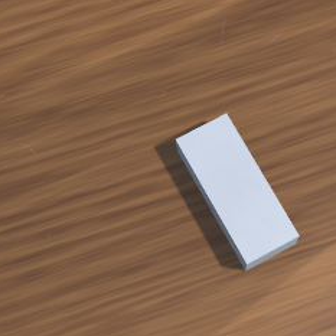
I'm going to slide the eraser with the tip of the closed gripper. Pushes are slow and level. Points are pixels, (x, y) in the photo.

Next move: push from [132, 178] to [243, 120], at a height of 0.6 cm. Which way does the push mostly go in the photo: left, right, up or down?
right

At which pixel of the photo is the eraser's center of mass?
[236, 192]

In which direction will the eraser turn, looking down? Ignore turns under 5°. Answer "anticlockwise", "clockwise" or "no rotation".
clockwise
